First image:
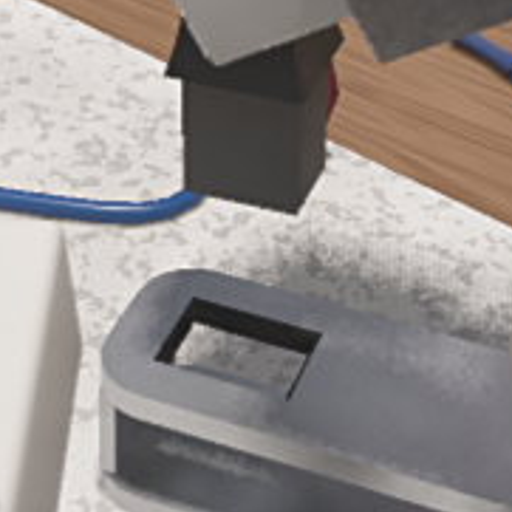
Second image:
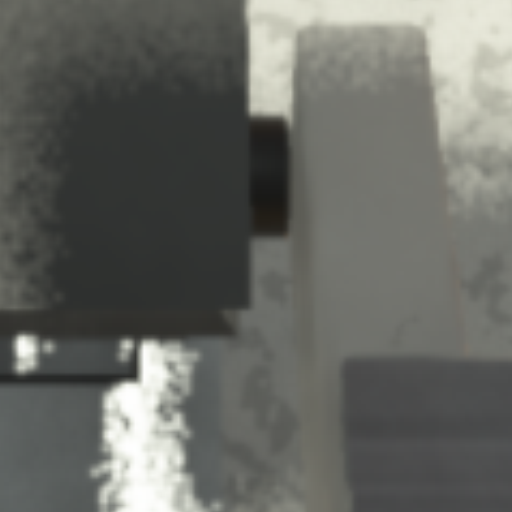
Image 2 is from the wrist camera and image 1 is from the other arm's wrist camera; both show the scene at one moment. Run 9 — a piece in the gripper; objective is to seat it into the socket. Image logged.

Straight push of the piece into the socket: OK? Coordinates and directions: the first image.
Not yet. Swing the piece's rear end 3° right, pivoting on its tip. Shift the piece 6.7 mm to the near side. Then slide it straight in.
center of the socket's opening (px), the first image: (239, 346)
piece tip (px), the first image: (254, 183)
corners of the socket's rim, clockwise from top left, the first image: (196, 301), (315, 335), (285, 394), (160, 358)
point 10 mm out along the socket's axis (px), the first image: (242, 301)
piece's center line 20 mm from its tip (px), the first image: (255, 76)
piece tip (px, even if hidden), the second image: (114, 233)
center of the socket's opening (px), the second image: (57, 266)
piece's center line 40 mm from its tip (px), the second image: (99, 162)
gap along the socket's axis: 29.3 mm
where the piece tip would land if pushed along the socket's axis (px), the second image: (120, 252)
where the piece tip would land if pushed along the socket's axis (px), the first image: (244, 320)
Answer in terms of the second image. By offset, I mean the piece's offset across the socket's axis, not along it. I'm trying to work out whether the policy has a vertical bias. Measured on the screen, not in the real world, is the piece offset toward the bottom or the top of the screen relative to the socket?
Top
